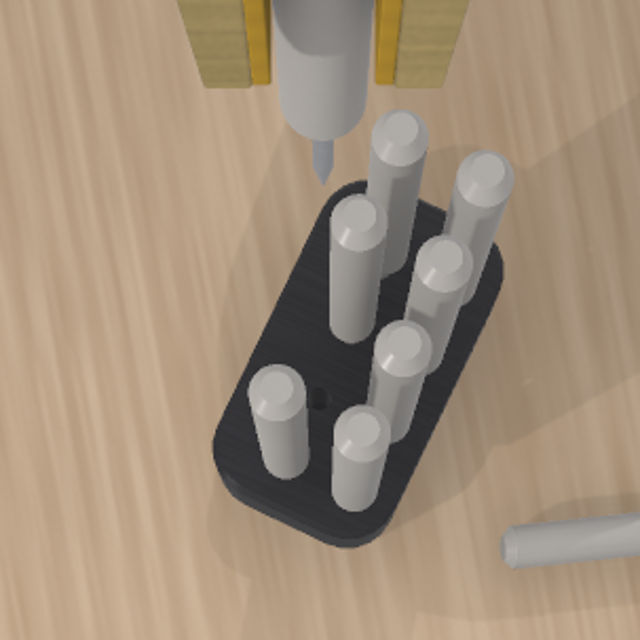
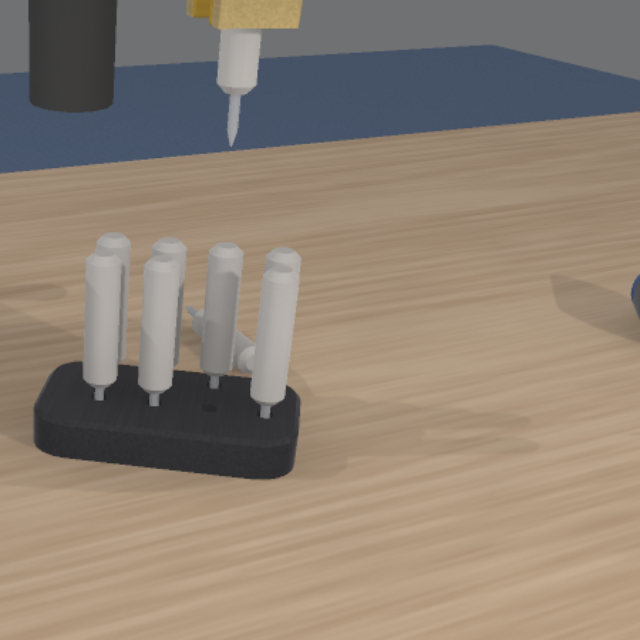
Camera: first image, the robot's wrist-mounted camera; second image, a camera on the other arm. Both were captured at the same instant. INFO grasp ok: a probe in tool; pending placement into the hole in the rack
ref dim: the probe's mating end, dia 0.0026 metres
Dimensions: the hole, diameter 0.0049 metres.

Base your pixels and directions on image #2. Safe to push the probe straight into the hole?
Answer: Yes. It's lined up and straight, so push it straight in.
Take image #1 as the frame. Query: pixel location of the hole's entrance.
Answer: [319, 398]
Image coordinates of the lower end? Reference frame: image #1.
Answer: [323, 184]
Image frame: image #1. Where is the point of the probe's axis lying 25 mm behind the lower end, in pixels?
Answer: [323, 16]
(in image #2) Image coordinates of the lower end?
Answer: [230, 146]
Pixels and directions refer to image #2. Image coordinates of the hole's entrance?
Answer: [209, 408]
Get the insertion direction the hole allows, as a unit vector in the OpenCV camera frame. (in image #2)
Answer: [-0.03, 0.85, 0.52]
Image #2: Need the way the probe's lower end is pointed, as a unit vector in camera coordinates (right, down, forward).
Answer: [-0.03, 0.85, 0.52]
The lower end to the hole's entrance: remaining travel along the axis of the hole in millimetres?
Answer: 71 mm
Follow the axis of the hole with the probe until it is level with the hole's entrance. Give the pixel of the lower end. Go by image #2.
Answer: [207, 407]
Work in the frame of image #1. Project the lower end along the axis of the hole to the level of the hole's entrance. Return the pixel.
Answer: [323, 398]
